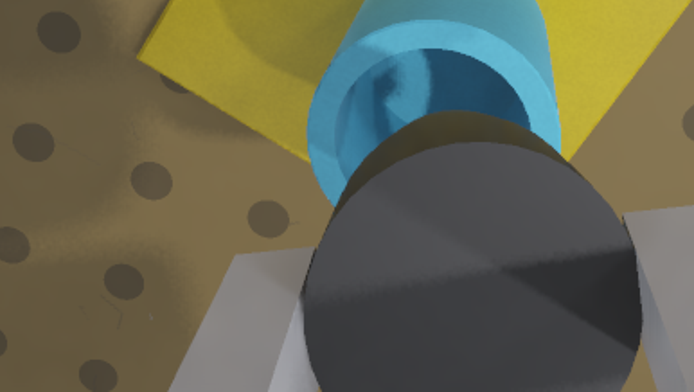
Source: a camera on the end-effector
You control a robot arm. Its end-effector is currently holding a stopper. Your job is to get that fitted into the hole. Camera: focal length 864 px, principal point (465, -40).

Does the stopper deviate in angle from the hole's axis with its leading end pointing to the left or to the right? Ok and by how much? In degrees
Left, 5°

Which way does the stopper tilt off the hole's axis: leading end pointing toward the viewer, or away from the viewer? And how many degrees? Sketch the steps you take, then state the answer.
If it were straight, the stopper would be seen about 30° from end-on
It's seen about 17° from end-on
Its back end leans 30 - 17 = 13° toward the viewer, so its leading end points away from the viewer
So: Away, 13°

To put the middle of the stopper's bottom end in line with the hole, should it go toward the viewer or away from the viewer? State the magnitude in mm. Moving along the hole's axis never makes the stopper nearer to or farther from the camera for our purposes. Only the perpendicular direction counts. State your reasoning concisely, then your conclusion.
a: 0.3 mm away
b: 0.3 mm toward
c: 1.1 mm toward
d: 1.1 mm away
Leading end at (454, 198), hole at (432, 142)
Gap along the axis ≈ 18.0 mm
Pushed straight in, it lands at (461, 140)
Its miss has a component of 6.5 px toward the viewer
Scale that way ≈ 5.87 px/mm
Offset = 6.5 / 5.87 = 1.1 mm
So: d
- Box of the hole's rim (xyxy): [334, 48, 532, 231]
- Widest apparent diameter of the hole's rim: 199 px
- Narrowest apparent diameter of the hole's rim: 181 px
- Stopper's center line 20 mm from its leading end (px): (464, 252)
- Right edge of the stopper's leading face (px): (542, 209)
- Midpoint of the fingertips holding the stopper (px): (474, 274)
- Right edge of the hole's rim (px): (531, 157)
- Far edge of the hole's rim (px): (420, 229)
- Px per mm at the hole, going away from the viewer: 5.9
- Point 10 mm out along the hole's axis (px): (427, 172)
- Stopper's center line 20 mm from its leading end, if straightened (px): (444, 288)
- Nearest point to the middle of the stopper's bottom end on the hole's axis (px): (422, 201)
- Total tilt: 14°
